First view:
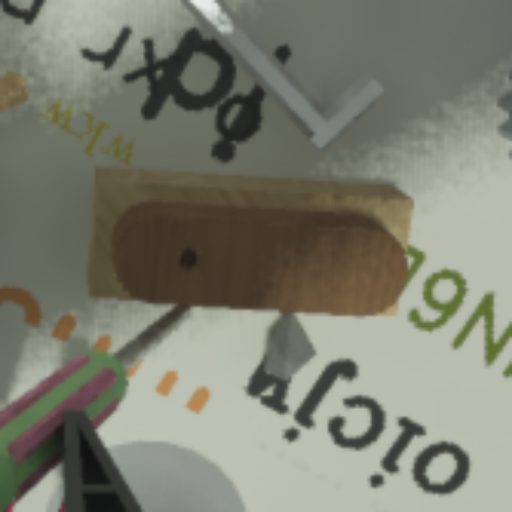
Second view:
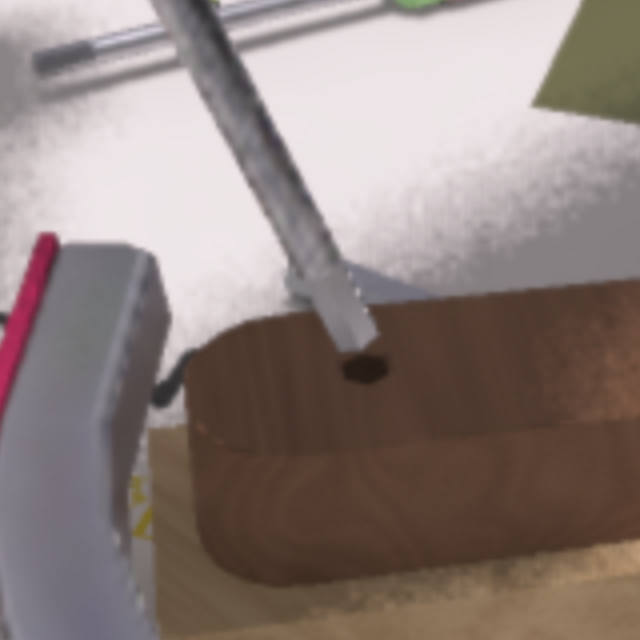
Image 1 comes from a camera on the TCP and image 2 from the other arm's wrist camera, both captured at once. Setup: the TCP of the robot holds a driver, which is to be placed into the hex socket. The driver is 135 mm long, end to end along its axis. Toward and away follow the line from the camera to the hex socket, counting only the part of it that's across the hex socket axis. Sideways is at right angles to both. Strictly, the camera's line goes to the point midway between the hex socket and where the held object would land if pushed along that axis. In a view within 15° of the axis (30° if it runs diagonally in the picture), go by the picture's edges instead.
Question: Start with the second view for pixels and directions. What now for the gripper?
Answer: Swing the driver's rear end 21° to the right, pivoting on its tip. Twist it 4° clockwise, as seen from its rear end. Move the driver 0.7 mm to the right and 10.6 mm away from the viewer. Then guide it straight in.
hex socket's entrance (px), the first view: (189, 259)
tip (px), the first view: (183, 311)
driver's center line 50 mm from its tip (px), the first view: (126, 357)
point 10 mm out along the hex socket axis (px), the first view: (193, 269)
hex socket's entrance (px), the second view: (365, 365)
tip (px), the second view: (358, 338)
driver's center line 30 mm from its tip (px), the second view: (232, 98)
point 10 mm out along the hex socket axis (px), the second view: (363, 292)
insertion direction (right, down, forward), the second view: [-0.07, 0.82, 0.57]
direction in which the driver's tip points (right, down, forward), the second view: [0.29, 0.77, 0.57]
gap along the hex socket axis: 12.4 mm
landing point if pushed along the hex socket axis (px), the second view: (360, 431)
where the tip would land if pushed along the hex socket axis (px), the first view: (178, 297)

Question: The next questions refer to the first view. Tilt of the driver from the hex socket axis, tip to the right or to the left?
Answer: right

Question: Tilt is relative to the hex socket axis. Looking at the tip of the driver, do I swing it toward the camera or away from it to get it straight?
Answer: Toward

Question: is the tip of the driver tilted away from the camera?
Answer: yes
